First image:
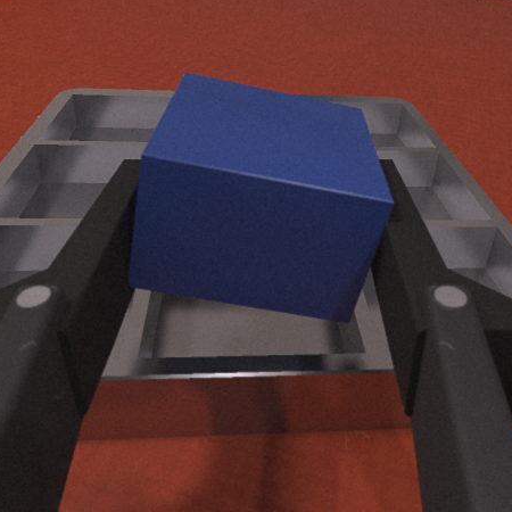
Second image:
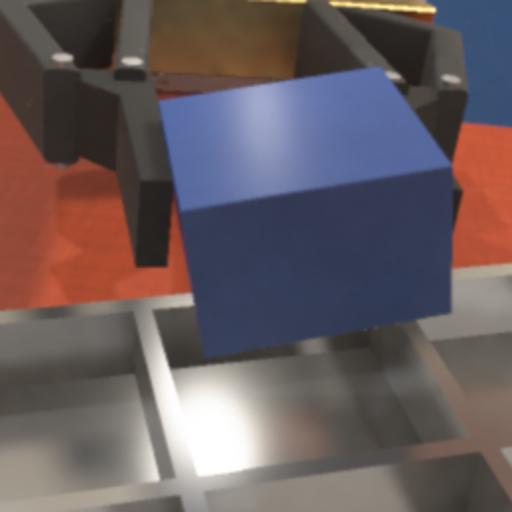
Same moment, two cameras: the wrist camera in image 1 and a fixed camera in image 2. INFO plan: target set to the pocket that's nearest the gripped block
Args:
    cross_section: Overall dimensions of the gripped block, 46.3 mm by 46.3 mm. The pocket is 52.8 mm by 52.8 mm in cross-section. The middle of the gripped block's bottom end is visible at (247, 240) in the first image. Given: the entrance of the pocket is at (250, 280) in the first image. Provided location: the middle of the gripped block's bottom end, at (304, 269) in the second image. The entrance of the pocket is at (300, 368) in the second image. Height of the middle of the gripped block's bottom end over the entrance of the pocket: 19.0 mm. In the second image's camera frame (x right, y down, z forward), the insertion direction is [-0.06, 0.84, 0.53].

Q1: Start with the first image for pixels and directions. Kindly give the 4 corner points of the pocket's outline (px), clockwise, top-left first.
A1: (164, 225), (330, 226), (366, 353), (137, 358)
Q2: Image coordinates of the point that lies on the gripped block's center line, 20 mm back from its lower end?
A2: (263, 170)
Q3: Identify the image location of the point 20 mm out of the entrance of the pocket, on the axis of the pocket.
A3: (253, 219)
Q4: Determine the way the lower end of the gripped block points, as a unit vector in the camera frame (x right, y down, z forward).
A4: [-0.21, 0.86, 0.46]
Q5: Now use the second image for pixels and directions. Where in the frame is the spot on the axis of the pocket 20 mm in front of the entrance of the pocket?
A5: (307, 286)
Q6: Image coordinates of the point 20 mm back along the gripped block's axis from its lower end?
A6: (296, 182)
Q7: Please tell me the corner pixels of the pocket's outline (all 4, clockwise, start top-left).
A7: (151, 309), (377, 287), (471, 437), (198, 475)
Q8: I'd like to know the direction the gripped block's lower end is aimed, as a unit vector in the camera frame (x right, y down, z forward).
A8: [0.09, 0.83, 0.55]
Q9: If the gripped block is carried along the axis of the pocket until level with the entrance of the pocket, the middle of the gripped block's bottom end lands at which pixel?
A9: (297, 345)
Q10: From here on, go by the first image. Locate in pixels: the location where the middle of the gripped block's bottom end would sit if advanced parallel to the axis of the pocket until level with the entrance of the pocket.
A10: (245, 299)
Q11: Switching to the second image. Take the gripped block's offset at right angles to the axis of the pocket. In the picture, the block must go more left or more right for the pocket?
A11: More right
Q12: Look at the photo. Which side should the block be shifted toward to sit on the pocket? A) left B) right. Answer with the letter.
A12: B
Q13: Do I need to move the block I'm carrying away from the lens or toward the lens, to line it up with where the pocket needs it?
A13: I need to move it toward the lens.
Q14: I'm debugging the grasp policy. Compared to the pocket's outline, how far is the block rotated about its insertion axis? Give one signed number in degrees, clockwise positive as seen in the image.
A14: 5°
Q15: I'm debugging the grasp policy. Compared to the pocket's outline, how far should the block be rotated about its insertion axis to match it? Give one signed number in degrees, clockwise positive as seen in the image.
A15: -5°
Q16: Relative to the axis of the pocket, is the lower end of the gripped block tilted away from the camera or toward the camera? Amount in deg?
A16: away, 2°
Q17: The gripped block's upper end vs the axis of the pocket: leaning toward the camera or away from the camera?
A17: toward
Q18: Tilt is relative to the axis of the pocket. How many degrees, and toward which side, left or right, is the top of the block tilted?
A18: 9 degrees, left
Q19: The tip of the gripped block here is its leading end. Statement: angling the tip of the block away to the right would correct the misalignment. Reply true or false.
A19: false
